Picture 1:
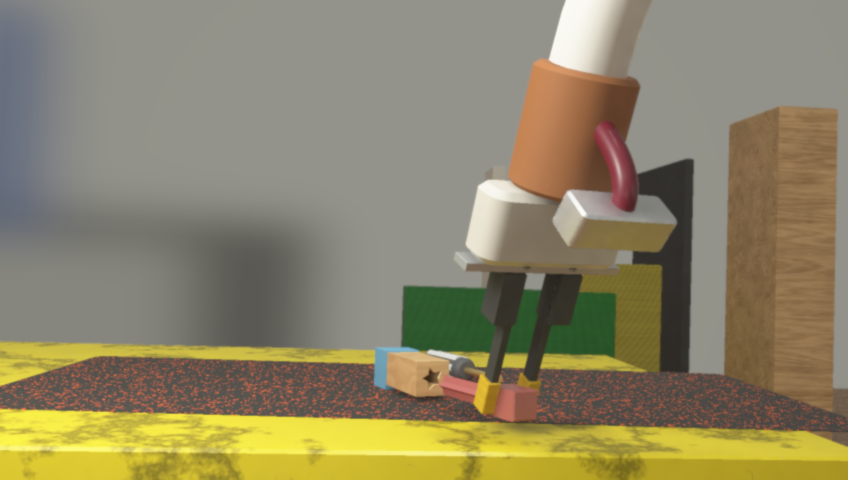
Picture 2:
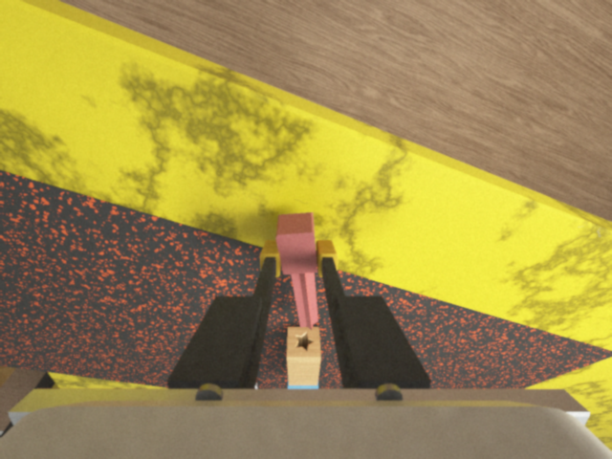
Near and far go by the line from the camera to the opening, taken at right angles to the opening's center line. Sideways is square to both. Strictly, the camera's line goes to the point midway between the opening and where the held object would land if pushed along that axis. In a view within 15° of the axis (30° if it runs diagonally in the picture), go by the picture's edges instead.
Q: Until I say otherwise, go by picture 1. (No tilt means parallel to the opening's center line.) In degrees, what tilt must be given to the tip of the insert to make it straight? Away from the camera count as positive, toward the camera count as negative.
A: +5°

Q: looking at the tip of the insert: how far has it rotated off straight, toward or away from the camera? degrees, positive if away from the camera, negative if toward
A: -5°

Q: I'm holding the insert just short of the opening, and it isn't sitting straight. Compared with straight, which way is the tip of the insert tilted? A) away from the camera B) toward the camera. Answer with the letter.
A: B

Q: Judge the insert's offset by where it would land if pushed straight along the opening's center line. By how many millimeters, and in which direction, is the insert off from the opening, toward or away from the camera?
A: 3 mm toward the camera

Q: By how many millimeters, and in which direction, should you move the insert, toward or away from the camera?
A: 3 mm away from the camera

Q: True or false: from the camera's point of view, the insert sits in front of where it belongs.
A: True

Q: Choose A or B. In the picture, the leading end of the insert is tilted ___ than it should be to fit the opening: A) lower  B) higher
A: A

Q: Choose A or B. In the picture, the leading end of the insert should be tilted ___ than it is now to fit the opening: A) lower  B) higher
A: B
